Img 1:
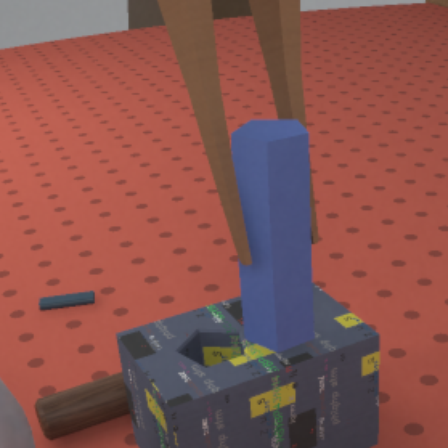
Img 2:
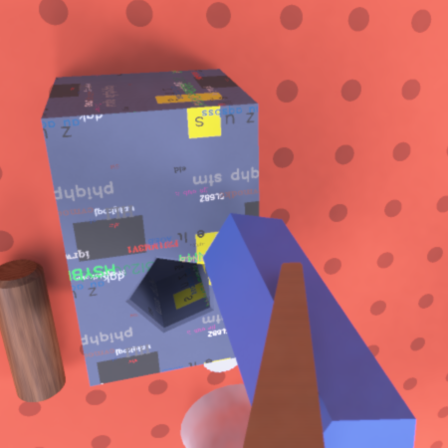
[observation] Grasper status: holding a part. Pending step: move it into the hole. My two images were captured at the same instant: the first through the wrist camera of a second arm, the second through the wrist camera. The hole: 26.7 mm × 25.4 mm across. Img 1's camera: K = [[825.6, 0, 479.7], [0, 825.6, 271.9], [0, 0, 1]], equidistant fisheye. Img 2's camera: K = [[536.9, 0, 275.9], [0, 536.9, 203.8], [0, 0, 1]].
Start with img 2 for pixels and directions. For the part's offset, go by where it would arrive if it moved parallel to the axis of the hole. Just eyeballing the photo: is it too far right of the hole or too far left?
It's too far right.

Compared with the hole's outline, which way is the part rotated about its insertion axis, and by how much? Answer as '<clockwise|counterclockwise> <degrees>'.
counterclockwise 3.1

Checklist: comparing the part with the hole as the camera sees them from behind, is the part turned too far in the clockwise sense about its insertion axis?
No

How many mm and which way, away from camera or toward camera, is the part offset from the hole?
12.9 mm toward the camera.

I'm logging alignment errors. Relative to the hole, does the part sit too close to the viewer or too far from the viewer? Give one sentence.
It sits too close to the viewer.

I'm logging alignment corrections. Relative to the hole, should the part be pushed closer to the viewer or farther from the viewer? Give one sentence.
It should be pushed farther from the viewer.
